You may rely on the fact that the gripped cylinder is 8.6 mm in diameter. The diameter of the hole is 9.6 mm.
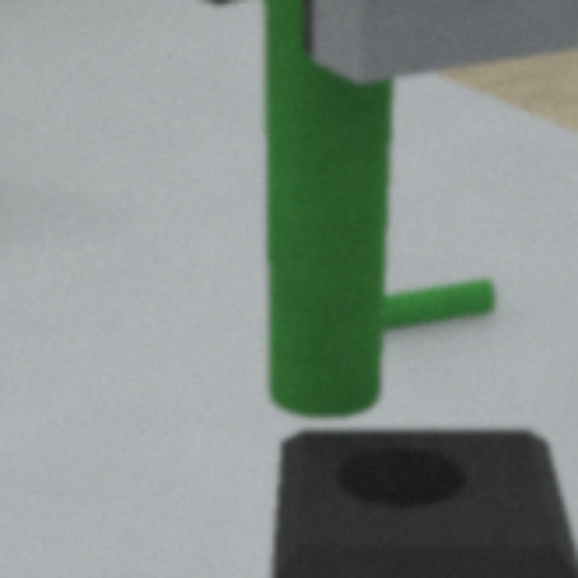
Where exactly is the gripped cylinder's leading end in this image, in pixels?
[324, 392]
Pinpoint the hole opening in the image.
[401, 476]
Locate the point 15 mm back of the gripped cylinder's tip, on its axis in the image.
[327, 194]
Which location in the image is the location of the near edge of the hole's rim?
[402, 507]
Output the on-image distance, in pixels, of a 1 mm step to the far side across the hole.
6.2
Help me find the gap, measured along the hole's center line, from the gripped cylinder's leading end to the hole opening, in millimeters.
3.5
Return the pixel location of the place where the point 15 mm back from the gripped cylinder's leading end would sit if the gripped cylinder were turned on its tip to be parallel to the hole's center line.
[324, 190]
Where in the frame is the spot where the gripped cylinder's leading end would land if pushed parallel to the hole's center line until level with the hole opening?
[325, 435]
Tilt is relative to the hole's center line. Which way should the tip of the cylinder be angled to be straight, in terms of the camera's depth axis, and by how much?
Toward the camera, 3°
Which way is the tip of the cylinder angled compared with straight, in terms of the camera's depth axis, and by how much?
Away from the camera, 3°
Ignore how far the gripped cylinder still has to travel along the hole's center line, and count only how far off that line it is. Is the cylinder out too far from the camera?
Yes
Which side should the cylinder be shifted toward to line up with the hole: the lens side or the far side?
the lens side
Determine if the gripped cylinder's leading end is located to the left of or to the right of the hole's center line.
left
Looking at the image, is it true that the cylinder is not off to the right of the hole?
Yes
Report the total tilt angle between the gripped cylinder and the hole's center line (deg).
3
